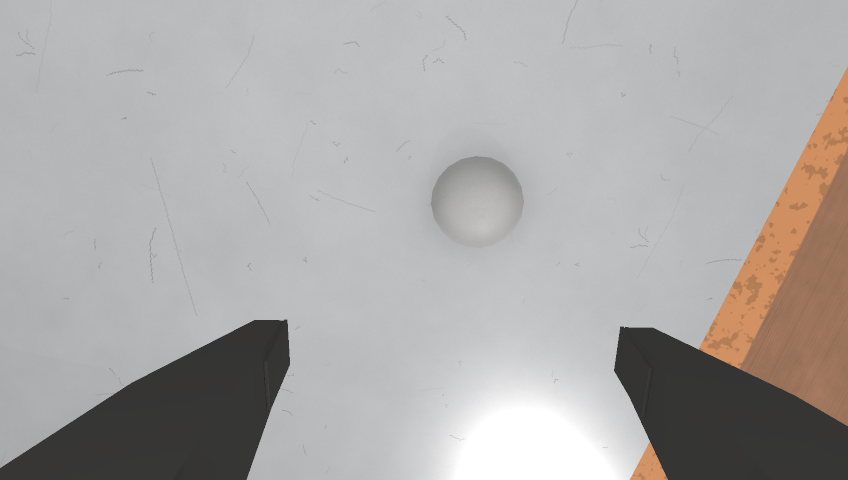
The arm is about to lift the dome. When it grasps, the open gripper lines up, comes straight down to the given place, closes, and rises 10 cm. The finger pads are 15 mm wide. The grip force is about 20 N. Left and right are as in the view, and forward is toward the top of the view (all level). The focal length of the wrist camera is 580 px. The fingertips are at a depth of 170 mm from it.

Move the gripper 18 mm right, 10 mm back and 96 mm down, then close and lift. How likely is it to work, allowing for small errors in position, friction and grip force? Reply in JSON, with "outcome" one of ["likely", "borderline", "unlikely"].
{"outcome": "unlikely"}

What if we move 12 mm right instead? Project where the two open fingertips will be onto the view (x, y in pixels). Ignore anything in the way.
[329, 342] and [656, 348]

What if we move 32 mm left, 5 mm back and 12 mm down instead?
[198, 337] and [502, 343]

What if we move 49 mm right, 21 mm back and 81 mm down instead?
[446, 296] and [666, 300]

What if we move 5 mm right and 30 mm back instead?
[312, 428] and [623, 434]

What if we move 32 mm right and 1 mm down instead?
[399, 340] and [725, 347]

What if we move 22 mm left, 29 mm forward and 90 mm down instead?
[278, 177] and [505, 182]

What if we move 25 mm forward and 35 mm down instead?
[306, 225] and [592, 231]
